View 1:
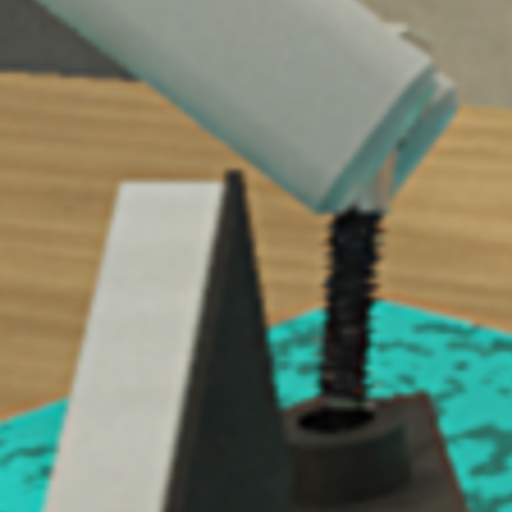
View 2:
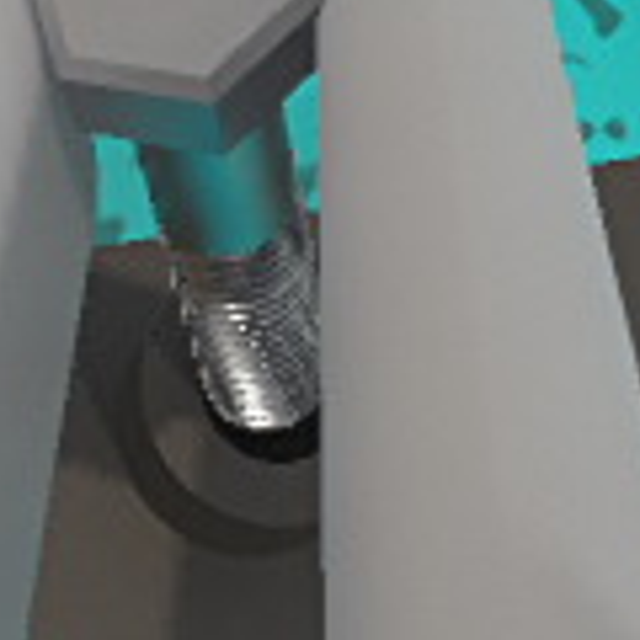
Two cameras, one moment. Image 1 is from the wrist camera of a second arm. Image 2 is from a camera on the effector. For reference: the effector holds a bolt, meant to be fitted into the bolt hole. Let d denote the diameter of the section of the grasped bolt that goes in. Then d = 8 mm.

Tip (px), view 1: (341, 405)
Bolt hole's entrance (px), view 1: (335, 419)
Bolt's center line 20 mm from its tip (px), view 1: (355, 233)
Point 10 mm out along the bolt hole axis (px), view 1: (327, 338)
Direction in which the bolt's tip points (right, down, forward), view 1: [-0.08, 1.00, 0.02]
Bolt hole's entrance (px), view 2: (273, 389)
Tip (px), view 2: (268, 371)
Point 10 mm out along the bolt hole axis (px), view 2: (318, 336)
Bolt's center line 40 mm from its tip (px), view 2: (181, 11)
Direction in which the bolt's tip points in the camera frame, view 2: [0.11, 0.58, 0.80]
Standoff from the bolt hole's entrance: 1.5 mm
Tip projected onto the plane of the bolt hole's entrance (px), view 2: (262, 378)
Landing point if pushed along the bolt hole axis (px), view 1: (342, 416)
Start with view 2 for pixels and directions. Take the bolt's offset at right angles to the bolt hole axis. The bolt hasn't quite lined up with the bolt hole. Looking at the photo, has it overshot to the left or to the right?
It has overshot to the left.
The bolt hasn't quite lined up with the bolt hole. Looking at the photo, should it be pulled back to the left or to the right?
It should be pulled back to the right.
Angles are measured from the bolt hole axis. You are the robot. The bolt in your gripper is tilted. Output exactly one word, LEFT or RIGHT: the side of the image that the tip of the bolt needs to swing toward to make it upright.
LEFT
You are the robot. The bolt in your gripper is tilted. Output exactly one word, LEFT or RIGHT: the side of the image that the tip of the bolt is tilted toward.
RIGHT
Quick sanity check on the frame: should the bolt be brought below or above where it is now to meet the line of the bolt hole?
Below
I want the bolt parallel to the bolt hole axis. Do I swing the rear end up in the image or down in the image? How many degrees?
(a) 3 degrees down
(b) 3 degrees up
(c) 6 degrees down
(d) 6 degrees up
c
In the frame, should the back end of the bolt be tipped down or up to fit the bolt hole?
down
